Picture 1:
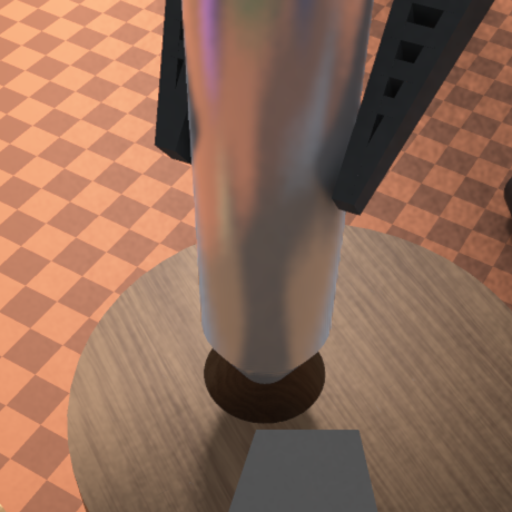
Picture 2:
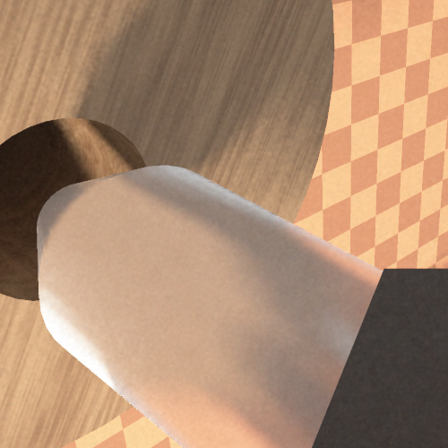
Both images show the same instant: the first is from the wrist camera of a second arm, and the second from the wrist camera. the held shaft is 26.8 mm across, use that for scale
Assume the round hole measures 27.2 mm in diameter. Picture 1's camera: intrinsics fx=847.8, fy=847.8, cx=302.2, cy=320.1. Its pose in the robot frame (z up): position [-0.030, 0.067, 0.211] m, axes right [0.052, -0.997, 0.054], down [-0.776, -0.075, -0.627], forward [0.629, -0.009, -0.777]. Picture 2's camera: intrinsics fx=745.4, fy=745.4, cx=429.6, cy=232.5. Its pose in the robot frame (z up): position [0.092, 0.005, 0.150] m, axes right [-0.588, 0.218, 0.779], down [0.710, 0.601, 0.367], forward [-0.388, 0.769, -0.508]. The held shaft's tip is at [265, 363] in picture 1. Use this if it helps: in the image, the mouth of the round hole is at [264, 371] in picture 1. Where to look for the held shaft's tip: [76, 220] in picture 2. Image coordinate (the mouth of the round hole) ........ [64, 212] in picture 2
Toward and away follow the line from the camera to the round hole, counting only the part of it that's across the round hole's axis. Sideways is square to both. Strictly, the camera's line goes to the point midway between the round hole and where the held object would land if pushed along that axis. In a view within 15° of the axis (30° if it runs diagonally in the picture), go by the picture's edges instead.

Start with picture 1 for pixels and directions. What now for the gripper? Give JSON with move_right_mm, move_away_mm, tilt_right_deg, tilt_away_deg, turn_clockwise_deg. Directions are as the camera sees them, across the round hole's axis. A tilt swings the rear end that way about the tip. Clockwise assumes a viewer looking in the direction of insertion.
{"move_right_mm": 0.0, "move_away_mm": 0.0, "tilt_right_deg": 0, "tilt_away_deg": 0, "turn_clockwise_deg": 0}
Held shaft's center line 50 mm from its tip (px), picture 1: [270, 194]
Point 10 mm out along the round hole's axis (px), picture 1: [265, 344]
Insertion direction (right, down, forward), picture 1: [-0.05, 0.63, 0.78]
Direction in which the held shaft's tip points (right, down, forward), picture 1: [-0.06, 0.63, 0.78]
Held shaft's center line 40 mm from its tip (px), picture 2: [272, 350]
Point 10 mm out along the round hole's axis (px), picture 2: [103, 238]
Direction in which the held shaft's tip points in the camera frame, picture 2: [-0.78, -0.37, 0.51]
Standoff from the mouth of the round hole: 3 mm
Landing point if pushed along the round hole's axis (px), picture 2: [64, 212]
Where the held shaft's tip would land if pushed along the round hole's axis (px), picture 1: [264, 371]
